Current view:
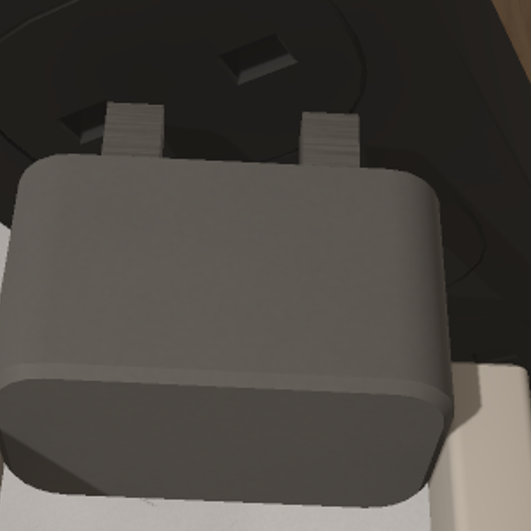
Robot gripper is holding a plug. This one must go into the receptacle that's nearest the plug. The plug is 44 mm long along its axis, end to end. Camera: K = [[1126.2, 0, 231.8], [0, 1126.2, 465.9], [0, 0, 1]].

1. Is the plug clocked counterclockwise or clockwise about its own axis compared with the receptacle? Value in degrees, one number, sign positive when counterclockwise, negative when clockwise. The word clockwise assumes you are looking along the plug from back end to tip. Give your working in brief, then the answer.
Across its tip, its midline runs from (109, 112) to (356, 124)
Matched to the receptacle, that would run from (129, 159) to (346, 73)
So it's rolled about 31° clockwise
=> -31

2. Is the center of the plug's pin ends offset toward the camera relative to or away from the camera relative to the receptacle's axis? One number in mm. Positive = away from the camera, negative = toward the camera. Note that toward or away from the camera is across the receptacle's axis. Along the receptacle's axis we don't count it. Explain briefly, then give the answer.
Tip at (232, 118), receptacle at (171, 92)
Gap along the axis ≈ 3.1 mm
Pushed straight in, it lands at (232, 96)
Its miss has a component of 3.9 px away from the camera
Scale that way ≈ 5.64 px/mm
Offset = 3.9 / 5.64 = 0.7 mm
=> 0.7

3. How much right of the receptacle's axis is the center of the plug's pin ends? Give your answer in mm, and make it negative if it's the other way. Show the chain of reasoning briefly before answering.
Tip at (232, 118), receptacle at (171, 92)
Gap along the axis ≈ 3.1 mm
Pushed straight in, it lands at (232, 96)
Its miss has a component of 61.0 px right
Scale that way ≈ 8.69 px/mm
Offset = 61.0 / 8.69 = 7.0 mm
=> 7.0

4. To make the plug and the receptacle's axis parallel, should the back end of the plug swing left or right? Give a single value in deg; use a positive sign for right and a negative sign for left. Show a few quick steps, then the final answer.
Tip at (232, 118)
30 mm back along its center line: (223, 331)
If it were straight, that would be at (237, 356)
The difference has a component of 14.8 px left
At about 9.66 px/mm, that's 14.8 / 9.66 = 1.5 mm
Its back end leans asin(1.5 / 30) = 3° that way, so its tip points right
=> 3

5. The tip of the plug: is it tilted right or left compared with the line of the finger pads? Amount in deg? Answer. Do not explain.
0°

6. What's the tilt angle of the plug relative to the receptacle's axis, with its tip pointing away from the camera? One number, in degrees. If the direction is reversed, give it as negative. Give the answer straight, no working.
10

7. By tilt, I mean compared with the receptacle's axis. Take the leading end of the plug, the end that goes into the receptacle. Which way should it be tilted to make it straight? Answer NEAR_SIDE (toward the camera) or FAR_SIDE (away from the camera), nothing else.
NEAR_SIDE

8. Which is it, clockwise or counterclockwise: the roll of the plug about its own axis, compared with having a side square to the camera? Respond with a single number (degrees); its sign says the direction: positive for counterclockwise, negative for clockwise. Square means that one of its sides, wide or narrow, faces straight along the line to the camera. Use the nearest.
0

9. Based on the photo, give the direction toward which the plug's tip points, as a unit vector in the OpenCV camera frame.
[0.03, -0.87, 0.49]

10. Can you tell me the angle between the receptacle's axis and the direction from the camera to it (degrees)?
52°
